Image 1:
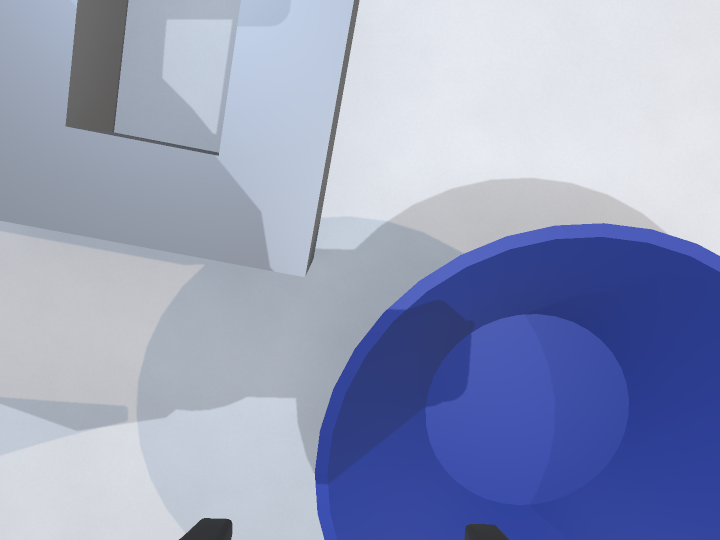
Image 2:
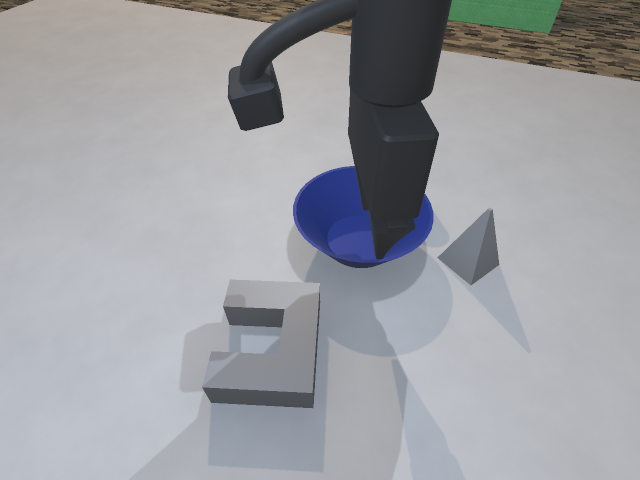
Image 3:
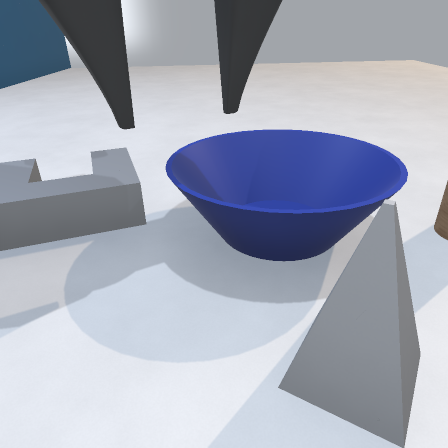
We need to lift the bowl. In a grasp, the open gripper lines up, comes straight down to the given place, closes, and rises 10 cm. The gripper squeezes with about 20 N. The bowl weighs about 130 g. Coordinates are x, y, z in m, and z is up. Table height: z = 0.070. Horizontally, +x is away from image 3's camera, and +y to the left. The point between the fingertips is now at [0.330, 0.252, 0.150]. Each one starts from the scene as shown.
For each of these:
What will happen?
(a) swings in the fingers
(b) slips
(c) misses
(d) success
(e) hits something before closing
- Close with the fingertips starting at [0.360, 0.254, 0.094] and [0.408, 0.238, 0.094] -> e
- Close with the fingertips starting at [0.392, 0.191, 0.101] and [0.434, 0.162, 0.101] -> a
